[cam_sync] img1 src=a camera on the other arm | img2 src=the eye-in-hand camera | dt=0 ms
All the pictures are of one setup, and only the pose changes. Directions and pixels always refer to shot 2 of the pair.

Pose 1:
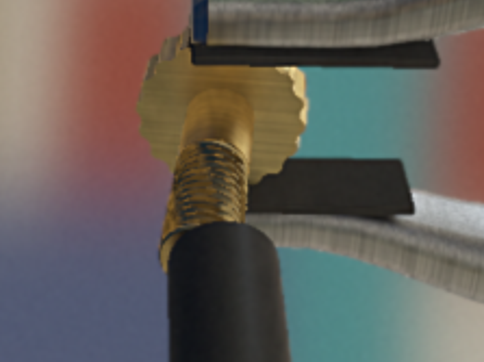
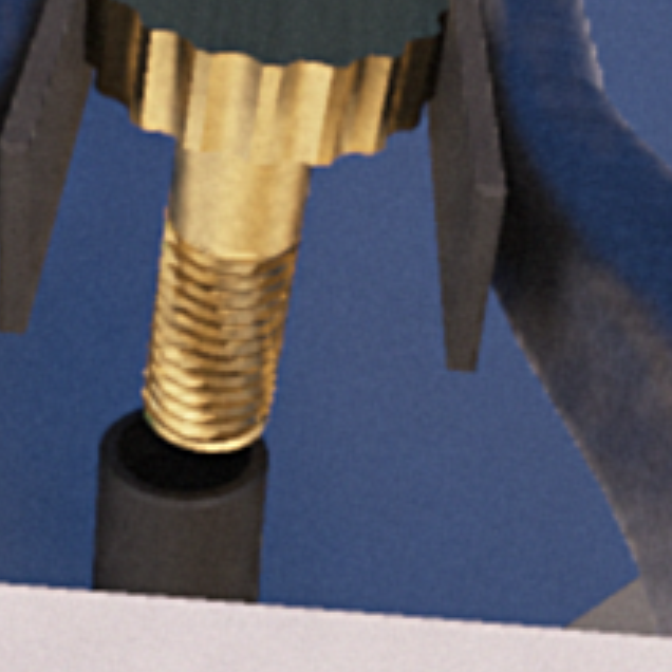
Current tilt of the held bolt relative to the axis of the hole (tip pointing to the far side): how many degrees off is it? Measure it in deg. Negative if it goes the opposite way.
7
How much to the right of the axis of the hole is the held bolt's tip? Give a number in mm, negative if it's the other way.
1.3
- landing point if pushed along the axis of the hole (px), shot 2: [203, 428]
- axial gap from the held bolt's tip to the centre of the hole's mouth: 1.8 mm

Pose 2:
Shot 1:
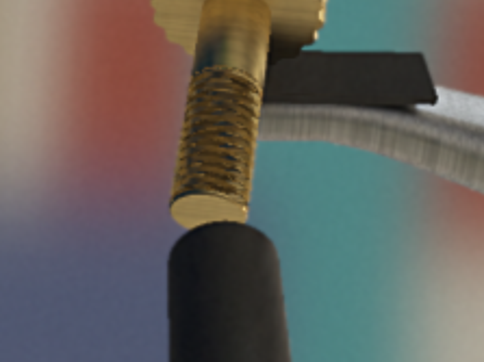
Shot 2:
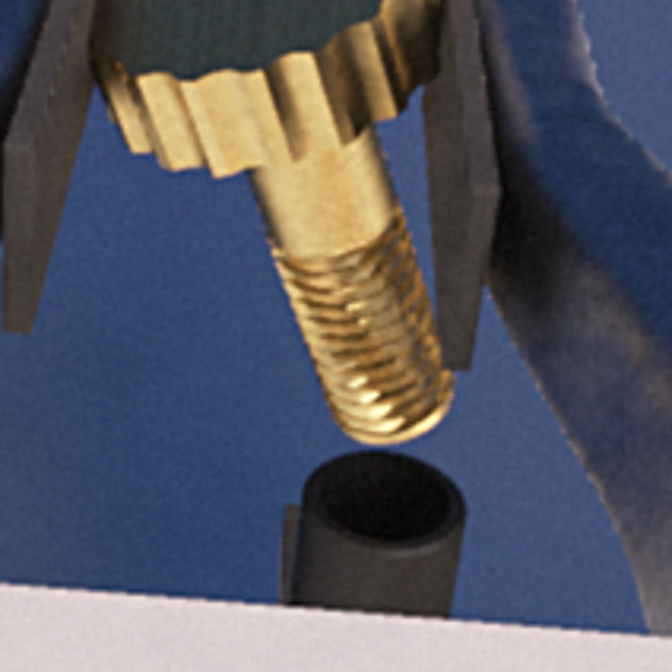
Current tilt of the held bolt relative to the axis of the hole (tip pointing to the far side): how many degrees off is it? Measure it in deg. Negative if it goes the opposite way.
11
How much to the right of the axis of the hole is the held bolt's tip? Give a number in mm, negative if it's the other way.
-0.4
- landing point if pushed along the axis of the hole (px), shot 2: [381, 485]
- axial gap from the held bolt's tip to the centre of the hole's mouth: 8.3 mm

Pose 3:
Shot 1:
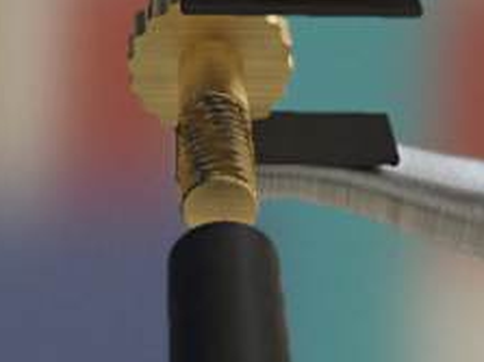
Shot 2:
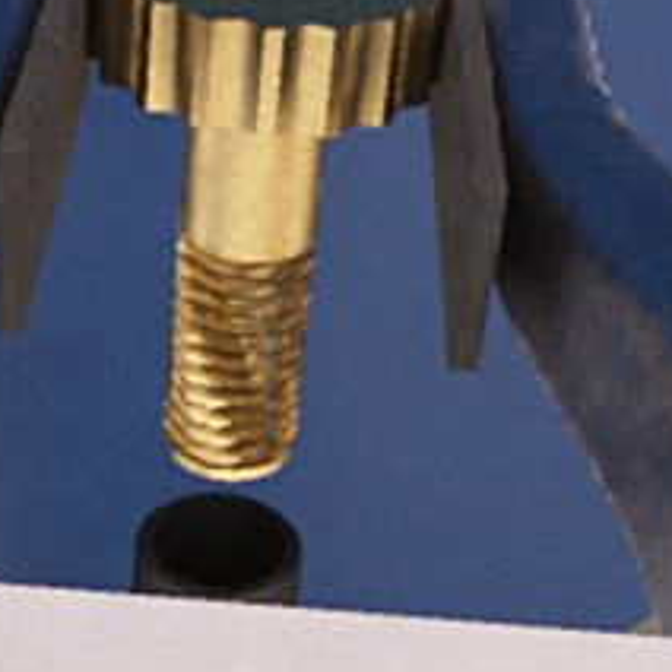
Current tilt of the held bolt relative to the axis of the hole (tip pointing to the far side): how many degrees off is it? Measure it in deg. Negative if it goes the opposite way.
0
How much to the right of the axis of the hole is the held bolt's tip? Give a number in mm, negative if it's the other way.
0.0
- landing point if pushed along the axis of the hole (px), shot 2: [219, 542]
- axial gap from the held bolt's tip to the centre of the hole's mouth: 9.7 mm

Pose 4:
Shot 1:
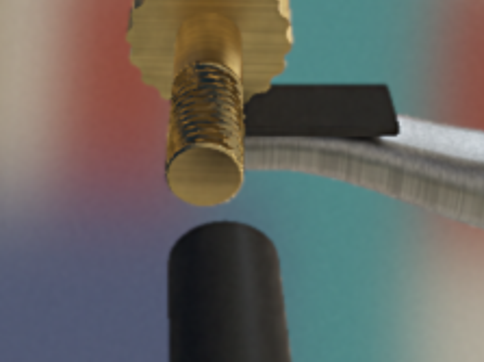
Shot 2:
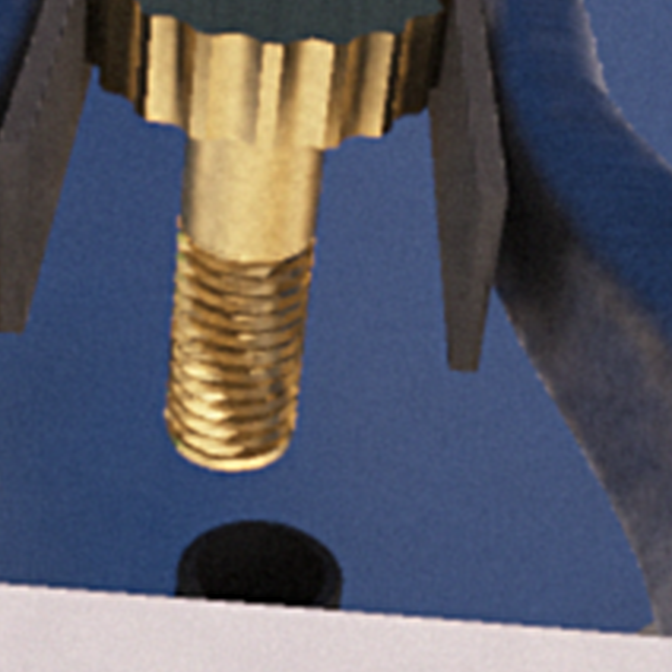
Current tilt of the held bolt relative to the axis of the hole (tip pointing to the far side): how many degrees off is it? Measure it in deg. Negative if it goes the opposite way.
3
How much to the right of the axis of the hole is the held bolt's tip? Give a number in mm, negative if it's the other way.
-3.4
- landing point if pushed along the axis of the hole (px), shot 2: [218, 550]
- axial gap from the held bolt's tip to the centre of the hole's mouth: 11.8 mm

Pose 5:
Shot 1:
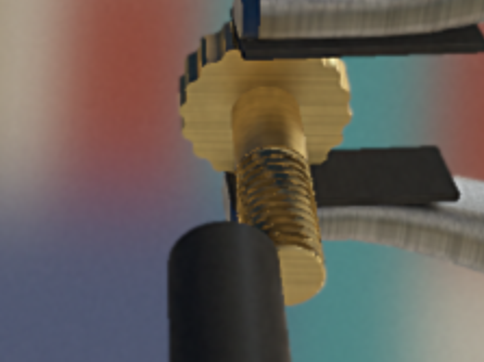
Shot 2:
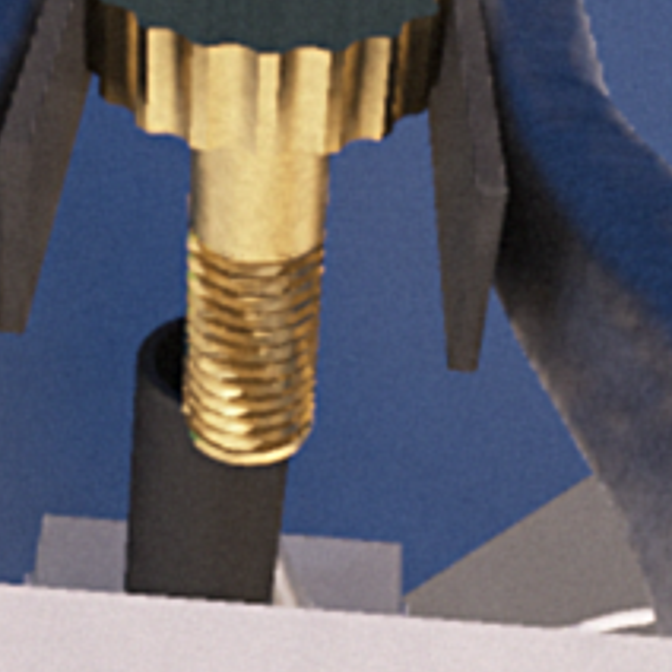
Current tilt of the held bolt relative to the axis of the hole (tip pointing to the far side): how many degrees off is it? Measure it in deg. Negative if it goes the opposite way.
0
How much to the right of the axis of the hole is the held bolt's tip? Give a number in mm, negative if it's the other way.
2.8
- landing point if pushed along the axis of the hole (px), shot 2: [247, 425]
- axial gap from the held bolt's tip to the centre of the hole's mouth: 0.3 mm

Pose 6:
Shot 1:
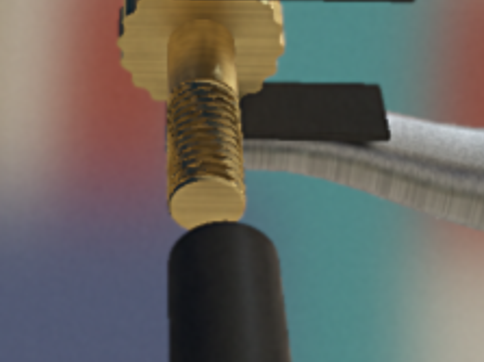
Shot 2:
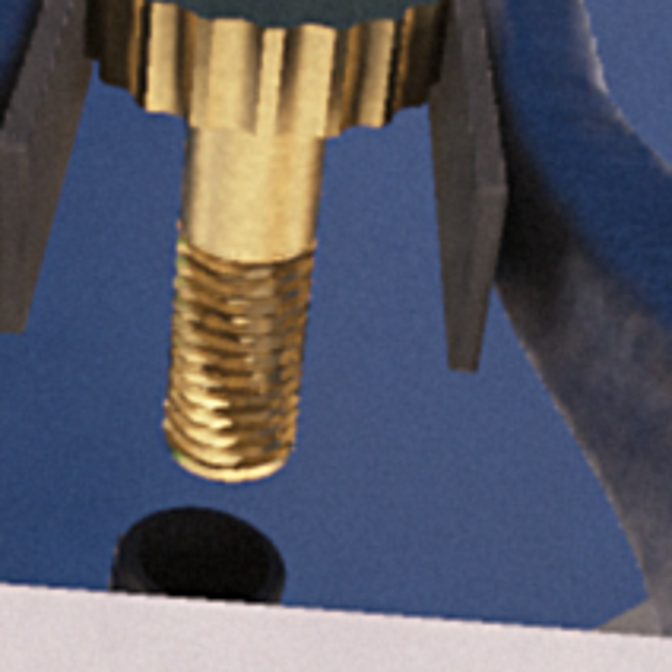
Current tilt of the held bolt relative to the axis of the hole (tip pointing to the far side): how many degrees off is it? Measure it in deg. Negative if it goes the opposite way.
1
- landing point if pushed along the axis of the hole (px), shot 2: [204, 544]
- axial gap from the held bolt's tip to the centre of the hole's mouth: 10.1 mm
